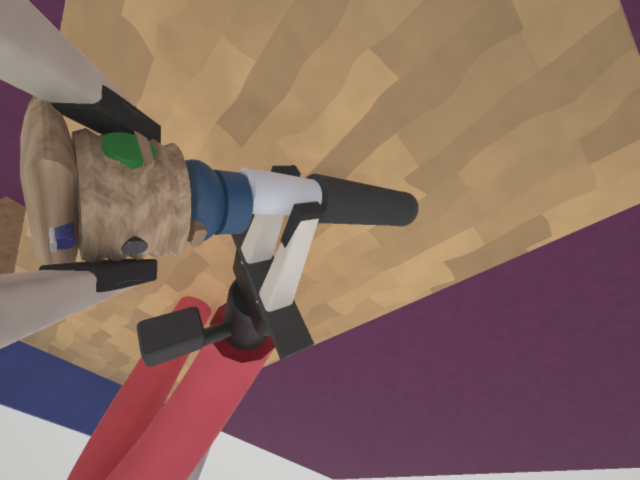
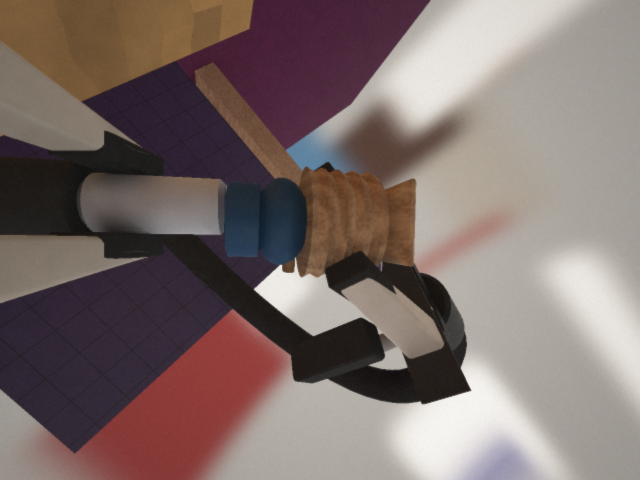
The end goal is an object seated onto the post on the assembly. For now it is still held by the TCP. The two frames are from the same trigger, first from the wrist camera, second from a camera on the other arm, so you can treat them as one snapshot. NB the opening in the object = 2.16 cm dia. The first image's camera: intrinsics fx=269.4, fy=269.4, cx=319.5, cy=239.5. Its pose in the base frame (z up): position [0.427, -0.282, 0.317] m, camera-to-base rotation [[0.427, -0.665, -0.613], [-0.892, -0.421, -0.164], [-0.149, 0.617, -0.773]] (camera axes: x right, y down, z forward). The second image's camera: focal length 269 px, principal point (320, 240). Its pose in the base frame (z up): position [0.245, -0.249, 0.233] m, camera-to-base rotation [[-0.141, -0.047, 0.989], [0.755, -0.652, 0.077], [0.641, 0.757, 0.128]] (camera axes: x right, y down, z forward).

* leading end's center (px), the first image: (238, 203)
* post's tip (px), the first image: (240, 189)
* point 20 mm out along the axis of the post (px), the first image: (194, 184)
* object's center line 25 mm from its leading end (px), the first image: (177, 201)
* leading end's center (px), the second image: (229, 219)
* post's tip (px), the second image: (226, 207)
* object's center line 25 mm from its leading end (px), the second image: (296, 222)
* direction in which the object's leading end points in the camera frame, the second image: [-0.98, -0.03, -0.22]
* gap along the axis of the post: 1.2 mm
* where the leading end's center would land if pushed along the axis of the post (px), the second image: (225, 219)
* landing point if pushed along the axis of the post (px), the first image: (240, 203)
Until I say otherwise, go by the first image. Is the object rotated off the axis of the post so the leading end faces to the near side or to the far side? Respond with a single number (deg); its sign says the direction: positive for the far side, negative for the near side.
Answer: 0
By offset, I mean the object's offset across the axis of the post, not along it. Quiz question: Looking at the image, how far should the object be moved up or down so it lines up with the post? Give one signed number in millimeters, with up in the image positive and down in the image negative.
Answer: +6.2 mm
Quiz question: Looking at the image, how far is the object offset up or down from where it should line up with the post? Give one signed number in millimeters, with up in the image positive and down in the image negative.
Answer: -6.2 mm
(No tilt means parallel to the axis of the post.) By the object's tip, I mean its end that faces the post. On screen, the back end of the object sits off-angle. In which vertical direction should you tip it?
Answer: Up
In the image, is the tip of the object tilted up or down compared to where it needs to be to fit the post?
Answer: up
